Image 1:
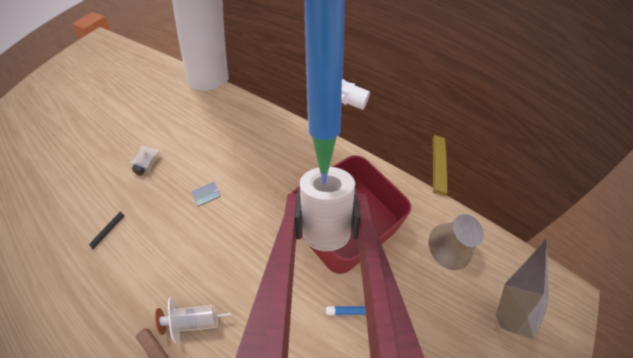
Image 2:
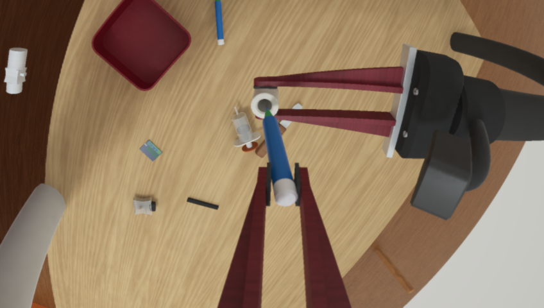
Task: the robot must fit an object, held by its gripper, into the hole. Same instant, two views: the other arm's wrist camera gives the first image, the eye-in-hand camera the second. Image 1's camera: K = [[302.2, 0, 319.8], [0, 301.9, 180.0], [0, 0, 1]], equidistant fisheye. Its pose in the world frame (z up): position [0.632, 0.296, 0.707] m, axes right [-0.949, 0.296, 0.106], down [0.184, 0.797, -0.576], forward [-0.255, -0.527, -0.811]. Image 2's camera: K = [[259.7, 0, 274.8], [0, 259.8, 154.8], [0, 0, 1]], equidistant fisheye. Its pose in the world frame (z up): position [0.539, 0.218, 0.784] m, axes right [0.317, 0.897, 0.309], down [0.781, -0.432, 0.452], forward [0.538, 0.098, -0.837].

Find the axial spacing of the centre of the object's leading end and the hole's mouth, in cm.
0.02

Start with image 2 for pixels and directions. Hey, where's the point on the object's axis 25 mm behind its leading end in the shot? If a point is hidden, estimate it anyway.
[270, 125]

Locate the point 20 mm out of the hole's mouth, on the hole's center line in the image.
[263, 119]

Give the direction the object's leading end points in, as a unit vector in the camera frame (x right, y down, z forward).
[-0.12, -0.57, 0.81]

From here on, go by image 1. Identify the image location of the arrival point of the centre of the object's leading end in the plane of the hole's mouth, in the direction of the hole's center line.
[324, 183]

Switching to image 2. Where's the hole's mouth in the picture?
[264, 106]

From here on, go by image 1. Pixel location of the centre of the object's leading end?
[324, 183]

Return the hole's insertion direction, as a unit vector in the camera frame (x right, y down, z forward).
[0.00, 0.81, 0.59]

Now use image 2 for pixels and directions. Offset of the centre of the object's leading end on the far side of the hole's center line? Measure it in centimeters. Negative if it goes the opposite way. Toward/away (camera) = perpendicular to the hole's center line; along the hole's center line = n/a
0.10

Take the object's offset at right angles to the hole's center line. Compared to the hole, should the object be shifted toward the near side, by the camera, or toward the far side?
Toward the near side, 1.0 mm.

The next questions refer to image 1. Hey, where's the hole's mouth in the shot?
[327, 181]

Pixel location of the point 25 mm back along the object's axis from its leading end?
[324, 119]

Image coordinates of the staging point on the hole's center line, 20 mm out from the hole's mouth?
[328, 128]

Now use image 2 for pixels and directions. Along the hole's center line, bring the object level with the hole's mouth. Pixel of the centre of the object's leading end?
[266, 107]

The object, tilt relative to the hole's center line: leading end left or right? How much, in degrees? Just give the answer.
7° left

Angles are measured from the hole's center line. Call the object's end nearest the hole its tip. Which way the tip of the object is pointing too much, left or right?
It points too much to the left.

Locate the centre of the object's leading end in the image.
[266, 108]

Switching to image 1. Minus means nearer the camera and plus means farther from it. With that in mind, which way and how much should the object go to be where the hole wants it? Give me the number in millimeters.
+1.4 mm

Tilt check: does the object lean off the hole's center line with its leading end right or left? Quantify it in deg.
0°
